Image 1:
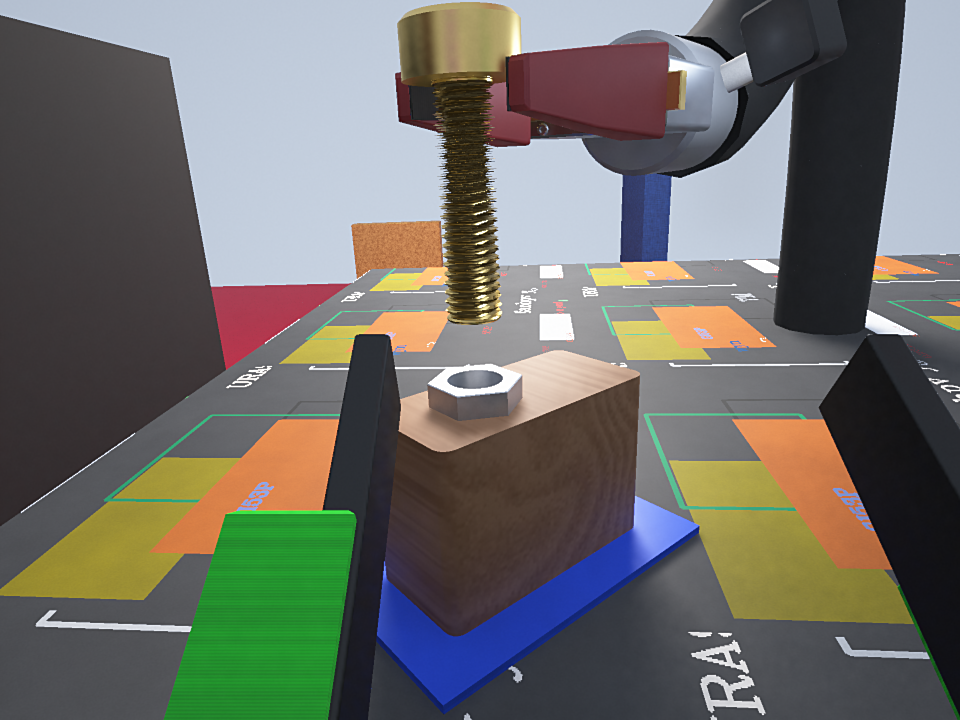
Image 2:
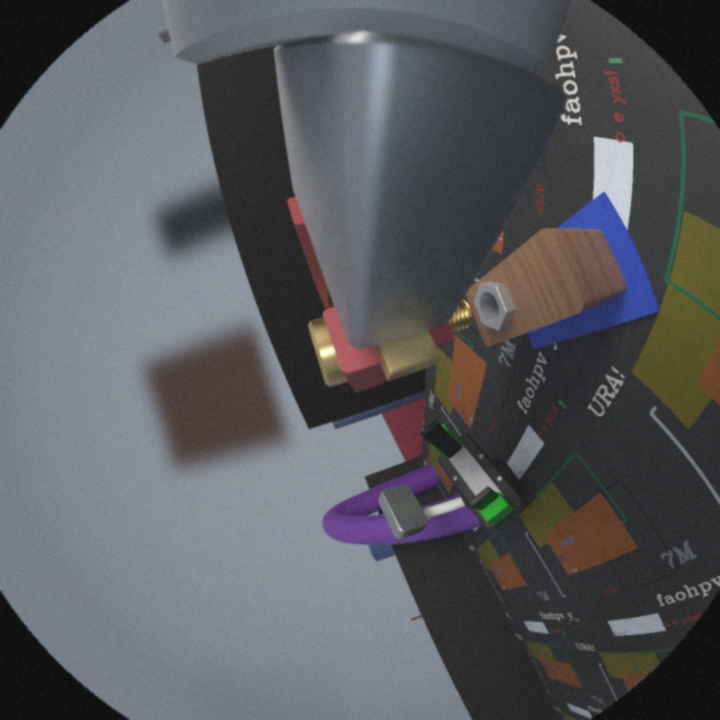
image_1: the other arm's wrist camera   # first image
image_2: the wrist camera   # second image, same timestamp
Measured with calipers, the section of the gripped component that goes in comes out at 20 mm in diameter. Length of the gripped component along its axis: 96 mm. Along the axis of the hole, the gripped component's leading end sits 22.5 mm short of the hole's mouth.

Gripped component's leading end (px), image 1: (474, 318)
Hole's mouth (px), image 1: (475, 379)
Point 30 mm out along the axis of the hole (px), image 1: (471, 298)
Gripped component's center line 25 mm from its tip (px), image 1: (470, 247)
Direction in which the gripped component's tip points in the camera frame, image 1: [0.05, 0.95, 0.31]
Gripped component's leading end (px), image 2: (464, 312)
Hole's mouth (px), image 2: (489, 306)
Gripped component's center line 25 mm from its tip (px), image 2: (430, 321)
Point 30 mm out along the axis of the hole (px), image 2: (454, 316)
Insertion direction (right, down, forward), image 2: [0.94, -0.29, 0.15]
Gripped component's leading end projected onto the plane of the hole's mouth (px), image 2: (489, 305)
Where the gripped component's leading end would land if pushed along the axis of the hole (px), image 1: (477, 377)
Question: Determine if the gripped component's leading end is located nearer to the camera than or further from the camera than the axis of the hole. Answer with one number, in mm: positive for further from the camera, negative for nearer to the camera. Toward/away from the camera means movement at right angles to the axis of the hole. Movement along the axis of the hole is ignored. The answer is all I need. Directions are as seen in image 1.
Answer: 1
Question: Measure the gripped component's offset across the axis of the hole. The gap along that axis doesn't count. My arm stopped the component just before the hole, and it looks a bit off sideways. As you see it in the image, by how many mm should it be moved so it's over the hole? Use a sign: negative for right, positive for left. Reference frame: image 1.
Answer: +1 mm
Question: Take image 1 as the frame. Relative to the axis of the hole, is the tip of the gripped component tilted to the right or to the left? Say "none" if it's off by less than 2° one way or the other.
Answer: none
